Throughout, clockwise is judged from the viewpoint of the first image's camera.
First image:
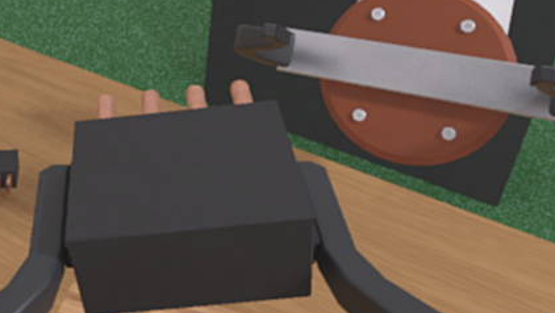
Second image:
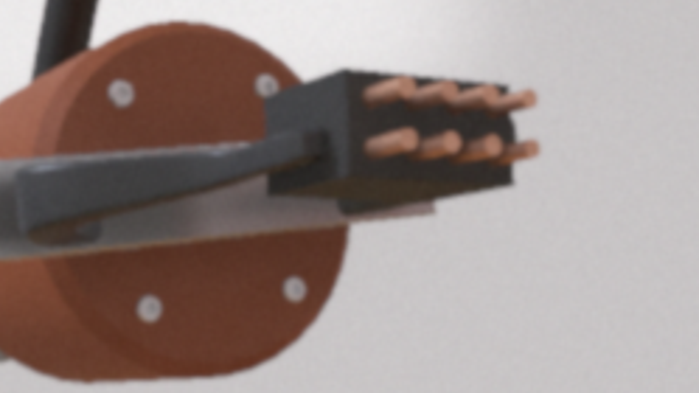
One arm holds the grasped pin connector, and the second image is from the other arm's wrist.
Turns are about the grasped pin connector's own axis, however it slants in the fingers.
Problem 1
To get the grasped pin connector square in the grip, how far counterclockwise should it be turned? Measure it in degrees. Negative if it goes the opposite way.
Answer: -7
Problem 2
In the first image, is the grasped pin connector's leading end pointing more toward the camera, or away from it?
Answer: Away
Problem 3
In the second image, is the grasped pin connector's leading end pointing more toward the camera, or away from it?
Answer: Toward
